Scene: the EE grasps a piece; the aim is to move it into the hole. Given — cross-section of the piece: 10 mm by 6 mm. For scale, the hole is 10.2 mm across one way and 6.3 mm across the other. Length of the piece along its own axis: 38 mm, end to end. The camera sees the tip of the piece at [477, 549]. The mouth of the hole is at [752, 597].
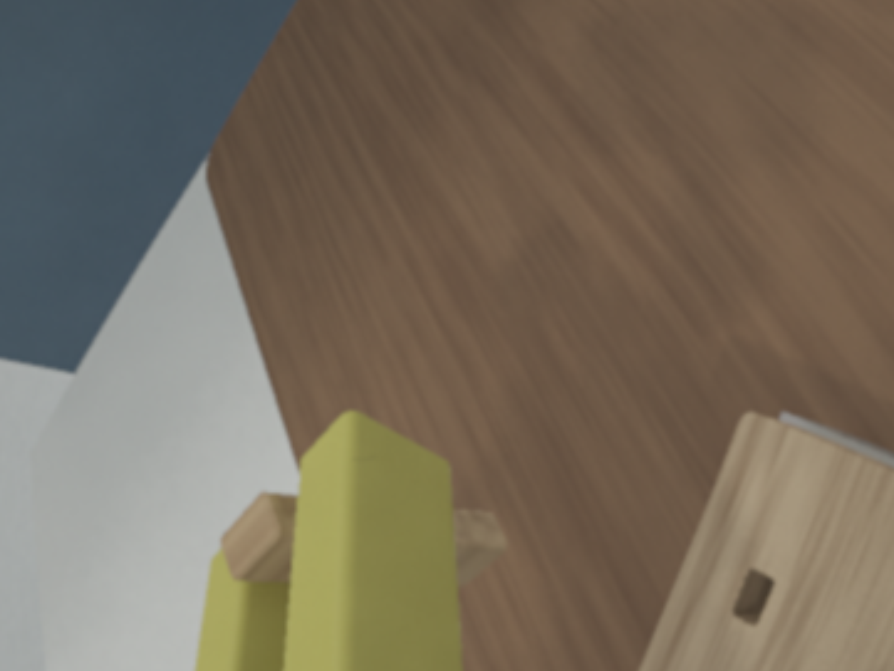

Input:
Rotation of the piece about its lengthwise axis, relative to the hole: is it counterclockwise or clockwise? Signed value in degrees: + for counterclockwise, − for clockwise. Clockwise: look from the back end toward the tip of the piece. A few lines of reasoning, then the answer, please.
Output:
Across its tip, its midline runs from [469, 533] to [485, 566]
Matched to the hole, that would run from [464, 541] to [490, 558]
So it's rolled about 32° clockwise
Final answer: -32

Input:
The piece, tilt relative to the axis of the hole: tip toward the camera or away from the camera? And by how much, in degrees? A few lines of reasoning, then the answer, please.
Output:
If it were straight, the piece would be seen about 41° from end-on
It's seen about 42° from end-on
Its back end leans 42 - 41 = 1° away from the camera, so its tip points toward the camera
Final answer: Toward, 1 degree

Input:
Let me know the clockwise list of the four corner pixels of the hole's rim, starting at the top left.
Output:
[750, 566], [776, 580], [755, 628], [730, 614]

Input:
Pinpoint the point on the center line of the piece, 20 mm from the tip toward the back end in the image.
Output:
[365, 543]

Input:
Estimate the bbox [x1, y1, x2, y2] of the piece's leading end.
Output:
[448, 513, 508, 585]

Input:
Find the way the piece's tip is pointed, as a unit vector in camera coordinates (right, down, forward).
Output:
[0.73, 0.10, 0.68]

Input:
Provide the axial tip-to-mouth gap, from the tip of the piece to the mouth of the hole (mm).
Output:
83.6 mm

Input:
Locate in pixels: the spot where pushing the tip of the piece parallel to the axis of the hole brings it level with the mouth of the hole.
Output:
[754, 562]

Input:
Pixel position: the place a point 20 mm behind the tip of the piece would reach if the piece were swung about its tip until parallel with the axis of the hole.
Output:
[367, 543]
